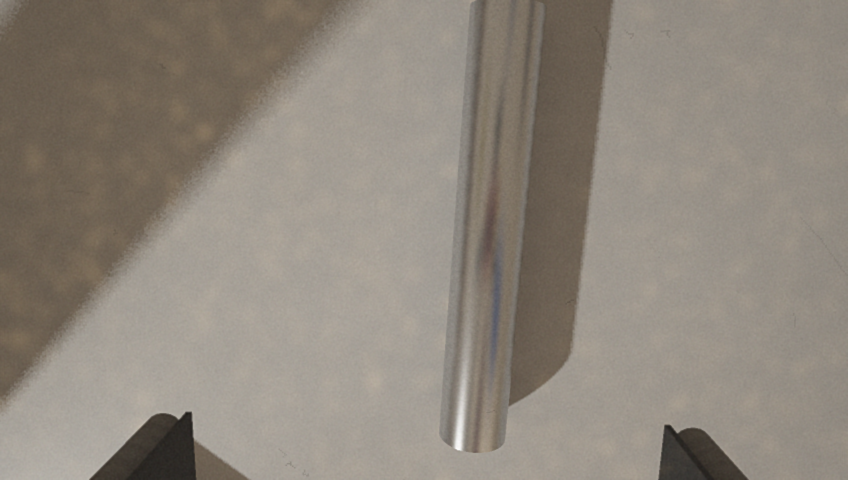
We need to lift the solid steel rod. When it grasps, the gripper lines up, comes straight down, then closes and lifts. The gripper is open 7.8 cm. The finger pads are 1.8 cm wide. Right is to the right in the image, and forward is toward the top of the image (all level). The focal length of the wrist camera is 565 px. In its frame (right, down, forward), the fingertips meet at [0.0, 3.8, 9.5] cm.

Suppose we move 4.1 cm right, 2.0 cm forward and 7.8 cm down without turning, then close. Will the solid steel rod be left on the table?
No

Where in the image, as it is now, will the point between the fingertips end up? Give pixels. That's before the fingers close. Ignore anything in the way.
[568, 253]

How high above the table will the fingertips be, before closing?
0.9 cm

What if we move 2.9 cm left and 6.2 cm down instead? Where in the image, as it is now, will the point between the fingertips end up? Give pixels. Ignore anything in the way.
[324, 334]

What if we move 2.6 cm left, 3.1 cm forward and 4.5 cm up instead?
[98, 440]

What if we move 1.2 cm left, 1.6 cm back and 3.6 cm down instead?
[378, 440]

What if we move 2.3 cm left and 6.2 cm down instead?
[344, 334]
